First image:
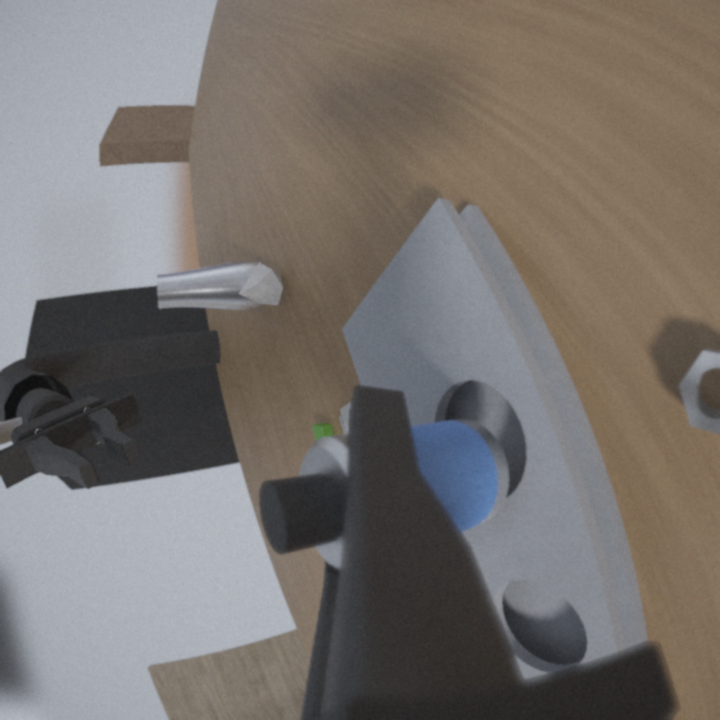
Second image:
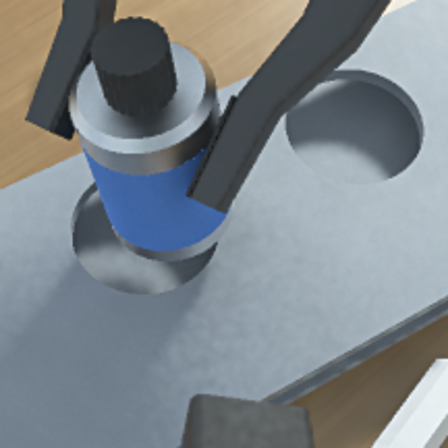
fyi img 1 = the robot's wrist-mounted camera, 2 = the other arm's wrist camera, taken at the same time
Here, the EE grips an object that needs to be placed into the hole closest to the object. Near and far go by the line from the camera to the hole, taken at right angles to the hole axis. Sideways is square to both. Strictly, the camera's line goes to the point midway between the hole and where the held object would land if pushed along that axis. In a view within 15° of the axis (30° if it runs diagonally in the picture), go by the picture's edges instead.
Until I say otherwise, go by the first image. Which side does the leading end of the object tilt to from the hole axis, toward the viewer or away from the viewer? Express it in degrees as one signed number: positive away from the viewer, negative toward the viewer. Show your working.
If it were straight, the object would be seen about 49° from end-on
It's seen about 42° from end-on
Its back end leans 49 - 42 = 7° toward the viewer, so its leading end points away from the viewer
So: 7

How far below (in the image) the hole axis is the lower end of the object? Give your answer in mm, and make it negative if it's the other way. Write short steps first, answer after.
Leading end at (468, 471), hole at (475, 443)
Gap along the axis ≈ 4.4 mm
Pushed straight in, it lands at (479, 466)
Its miss has a component of 23.1 px toward the bottom of the picture
Scale that way ≈ 3.37 px/mm
Offset = 23.1 / 3.37 = 6.9 mm
So: 6.9
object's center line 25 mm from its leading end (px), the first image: (402, 489)
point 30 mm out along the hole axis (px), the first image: (390, 472)
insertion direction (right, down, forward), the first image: [0.87, -0.12, 0.49]
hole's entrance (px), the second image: (145, 226)
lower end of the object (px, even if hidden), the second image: (173, 211)
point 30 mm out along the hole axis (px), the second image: (139, 160)
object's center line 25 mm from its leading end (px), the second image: (157, 150)
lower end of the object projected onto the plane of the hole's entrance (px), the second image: (173, 220)
